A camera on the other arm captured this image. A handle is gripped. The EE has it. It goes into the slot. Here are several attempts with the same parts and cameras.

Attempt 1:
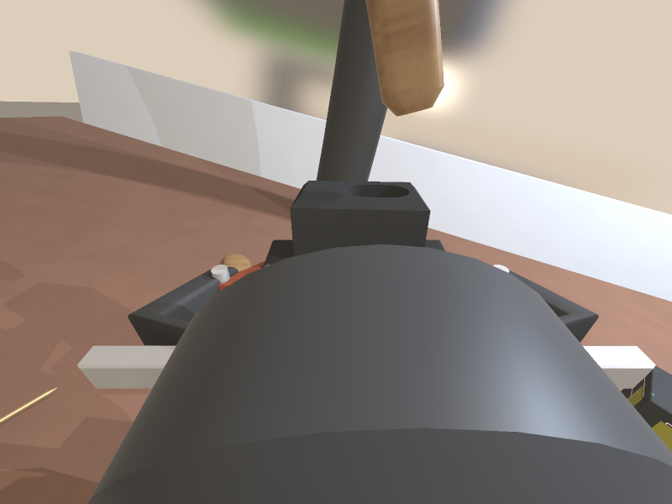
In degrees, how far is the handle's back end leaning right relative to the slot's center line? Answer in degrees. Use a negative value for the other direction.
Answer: -14
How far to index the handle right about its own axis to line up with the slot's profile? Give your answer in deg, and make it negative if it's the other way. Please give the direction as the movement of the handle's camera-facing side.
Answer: 0
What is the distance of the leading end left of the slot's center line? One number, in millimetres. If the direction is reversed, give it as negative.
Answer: -8
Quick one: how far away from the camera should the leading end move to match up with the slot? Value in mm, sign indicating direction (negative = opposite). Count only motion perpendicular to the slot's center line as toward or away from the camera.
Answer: 3
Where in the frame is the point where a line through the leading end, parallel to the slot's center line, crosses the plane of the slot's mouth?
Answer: (404, 195)
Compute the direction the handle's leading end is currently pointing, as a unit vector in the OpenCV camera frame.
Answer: [0.24, 0.86, 0.45]

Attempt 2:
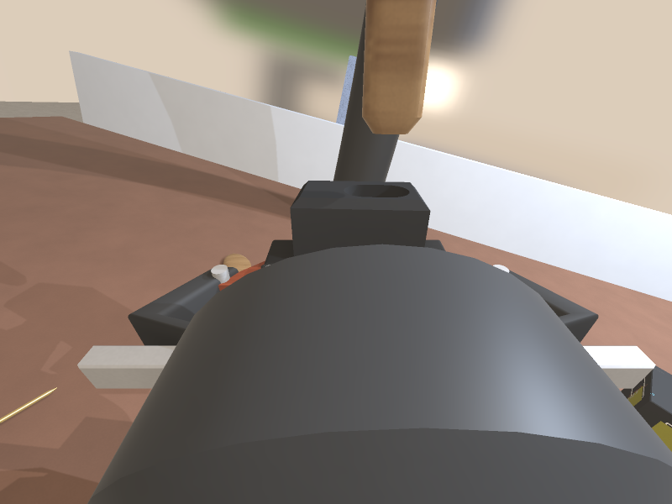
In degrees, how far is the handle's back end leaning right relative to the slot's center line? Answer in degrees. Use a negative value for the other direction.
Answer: 0
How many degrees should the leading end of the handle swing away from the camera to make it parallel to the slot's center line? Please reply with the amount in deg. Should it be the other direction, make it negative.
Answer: 1
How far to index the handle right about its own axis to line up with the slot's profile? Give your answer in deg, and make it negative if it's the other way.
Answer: 0
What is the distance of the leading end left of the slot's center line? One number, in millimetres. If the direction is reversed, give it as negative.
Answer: -3
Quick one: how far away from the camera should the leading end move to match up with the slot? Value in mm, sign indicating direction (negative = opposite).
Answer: 4
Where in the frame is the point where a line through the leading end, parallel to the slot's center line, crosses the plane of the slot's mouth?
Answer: (385, 195)
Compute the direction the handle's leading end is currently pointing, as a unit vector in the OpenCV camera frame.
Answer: [0.00, 0.89, 0.46]

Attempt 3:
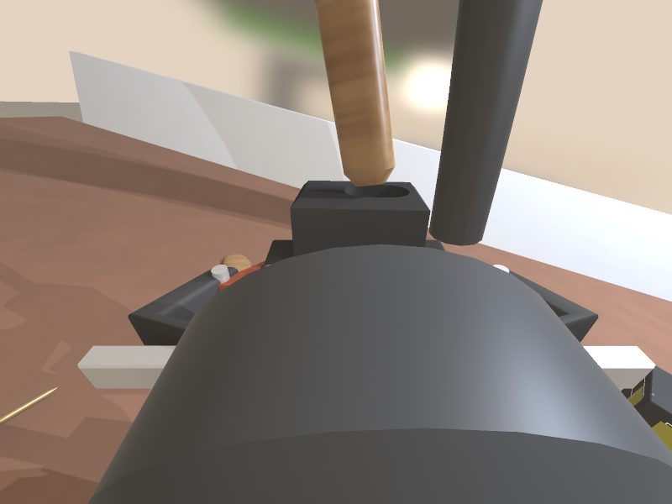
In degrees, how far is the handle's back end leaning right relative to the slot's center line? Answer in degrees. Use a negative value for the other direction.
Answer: -11
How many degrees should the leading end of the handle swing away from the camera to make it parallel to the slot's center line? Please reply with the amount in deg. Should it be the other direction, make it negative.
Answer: 5
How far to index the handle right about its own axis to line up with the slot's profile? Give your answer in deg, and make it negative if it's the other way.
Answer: 22
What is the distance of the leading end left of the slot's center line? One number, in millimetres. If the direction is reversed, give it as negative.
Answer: 2
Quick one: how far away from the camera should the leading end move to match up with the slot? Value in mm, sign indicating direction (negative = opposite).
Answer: 3
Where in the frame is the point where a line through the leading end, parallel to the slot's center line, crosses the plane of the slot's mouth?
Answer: (370, 193)
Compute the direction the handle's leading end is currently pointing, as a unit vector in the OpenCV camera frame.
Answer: [0.18, 0.91, 0.38]

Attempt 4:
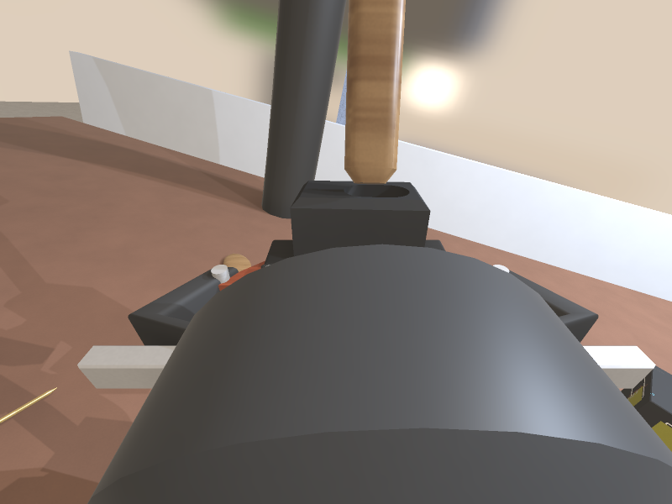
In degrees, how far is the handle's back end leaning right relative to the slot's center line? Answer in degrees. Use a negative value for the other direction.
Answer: -1
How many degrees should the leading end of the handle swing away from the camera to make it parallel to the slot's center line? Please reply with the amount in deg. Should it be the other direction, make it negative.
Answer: 20
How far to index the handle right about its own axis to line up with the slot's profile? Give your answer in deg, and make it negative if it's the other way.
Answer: -1
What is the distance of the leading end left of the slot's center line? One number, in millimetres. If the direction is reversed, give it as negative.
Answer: 2
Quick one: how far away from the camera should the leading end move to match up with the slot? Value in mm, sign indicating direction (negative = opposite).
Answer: 3
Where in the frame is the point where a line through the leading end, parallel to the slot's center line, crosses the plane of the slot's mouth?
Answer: (369, 192)
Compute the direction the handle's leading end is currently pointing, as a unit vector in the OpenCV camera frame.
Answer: [-0.02, 0.99, 0.15]

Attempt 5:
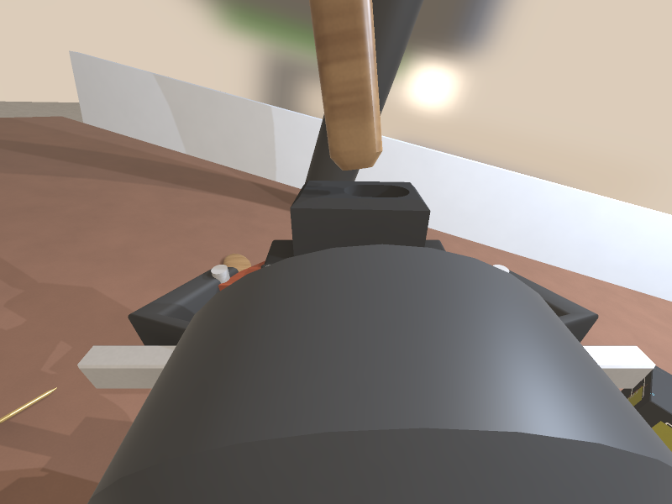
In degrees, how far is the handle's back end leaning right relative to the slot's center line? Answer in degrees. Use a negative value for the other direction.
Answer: -8
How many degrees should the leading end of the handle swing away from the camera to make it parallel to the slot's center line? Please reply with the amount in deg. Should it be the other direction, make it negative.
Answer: 6
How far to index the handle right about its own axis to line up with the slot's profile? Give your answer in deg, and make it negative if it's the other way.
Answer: 4
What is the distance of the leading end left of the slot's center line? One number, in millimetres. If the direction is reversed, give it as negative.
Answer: 6
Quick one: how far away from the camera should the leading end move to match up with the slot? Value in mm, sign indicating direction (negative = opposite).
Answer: 1
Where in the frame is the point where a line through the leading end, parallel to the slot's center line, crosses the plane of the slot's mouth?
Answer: (356, 190)
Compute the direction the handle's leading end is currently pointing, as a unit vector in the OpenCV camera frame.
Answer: [0.13, 0.92, 0.37]

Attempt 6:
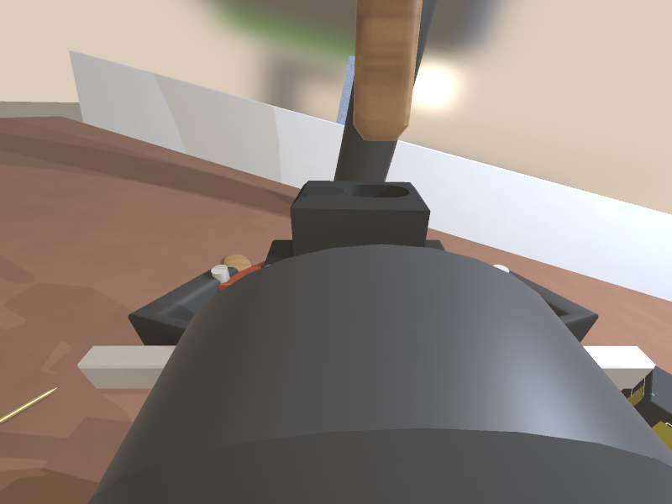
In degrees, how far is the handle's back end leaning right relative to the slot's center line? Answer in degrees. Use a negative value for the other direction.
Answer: 0
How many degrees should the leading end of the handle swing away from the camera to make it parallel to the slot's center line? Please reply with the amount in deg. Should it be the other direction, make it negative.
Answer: 0
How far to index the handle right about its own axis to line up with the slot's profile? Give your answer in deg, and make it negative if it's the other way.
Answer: 0
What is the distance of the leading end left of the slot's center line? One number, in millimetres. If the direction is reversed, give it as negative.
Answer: 0
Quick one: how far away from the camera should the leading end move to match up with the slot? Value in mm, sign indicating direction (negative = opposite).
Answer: 0
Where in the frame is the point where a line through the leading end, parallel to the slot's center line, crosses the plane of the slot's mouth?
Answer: (376, 190)
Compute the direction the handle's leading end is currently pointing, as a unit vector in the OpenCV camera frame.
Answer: [0.00, 0.88, 0.48]

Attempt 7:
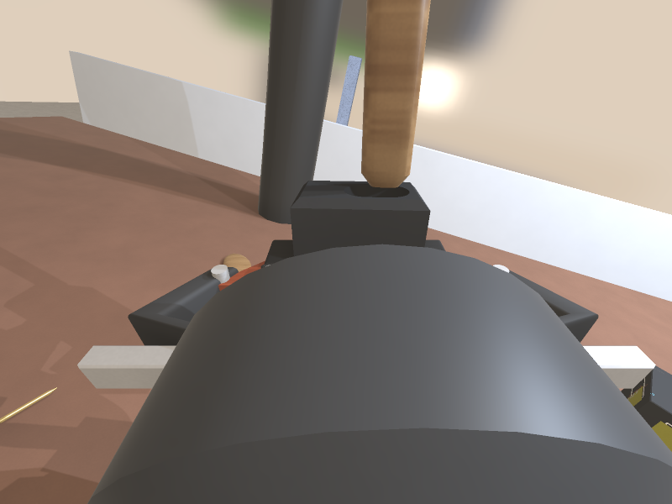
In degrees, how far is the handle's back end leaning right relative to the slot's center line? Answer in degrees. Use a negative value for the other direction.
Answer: 0
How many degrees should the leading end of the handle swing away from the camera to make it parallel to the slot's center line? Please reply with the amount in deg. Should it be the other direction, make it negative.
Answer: -2
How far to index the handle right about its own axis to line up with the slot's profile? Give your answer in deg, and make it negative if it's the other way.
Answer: 5
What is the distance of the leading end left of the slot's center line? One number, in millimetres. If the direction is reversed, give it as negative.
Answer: -2
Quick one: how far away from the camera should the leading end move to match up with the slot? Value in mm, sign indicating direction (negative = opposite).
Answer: -6
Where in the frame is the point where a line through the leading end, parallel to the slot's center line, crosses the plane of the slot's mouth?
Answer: (384, 185)
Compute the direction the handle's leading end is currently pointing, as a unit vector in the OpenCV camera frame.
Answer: [0.00, 0.87, 0.50]

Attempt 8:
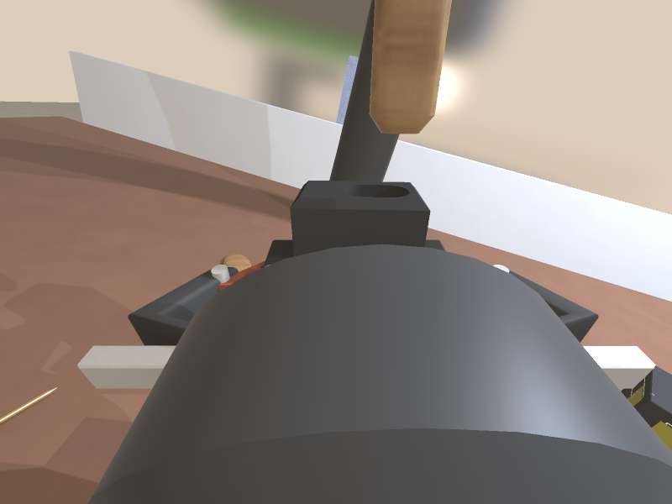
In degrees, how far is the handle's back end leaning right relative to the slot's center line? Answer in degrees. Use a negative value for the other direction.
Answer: 0
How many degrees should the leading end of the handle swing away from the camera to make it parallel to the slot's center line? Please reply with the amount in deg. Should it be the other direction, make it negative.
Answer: 0
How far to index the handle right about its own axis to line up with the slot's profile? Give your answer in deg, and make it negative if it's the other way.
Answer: 0
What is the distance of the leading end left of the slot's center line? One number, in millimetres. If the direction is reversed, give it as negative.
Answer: -5
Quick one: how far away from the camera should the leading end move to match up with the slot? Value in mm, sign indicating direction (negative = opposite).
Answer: 10
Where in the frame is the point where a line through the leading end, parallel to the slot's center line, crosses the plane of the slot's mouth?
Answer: (393, 202)
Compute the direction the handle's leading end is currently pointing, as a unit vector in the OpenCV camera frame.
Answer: [0.00, 0.88, 0.48]
